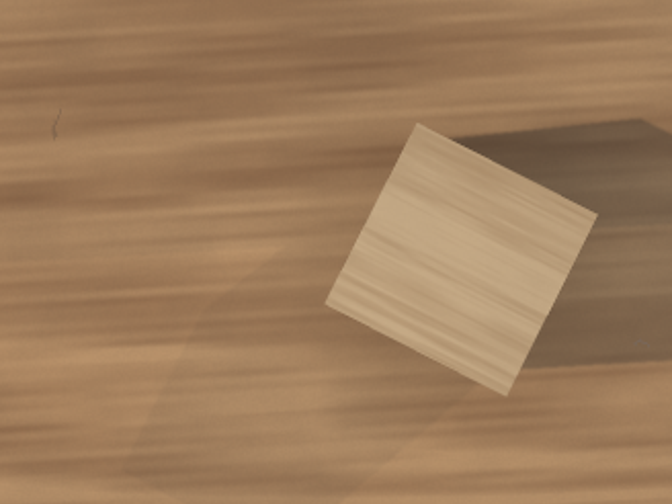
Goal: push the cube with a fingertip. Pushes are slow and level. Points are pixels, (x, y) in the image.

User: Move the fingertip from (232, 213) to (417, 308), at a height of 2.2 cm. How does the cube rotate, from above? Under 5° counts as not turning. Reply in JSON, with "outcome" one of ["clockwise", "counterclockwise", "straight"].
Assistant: {"outcome": "counterclockwise"}
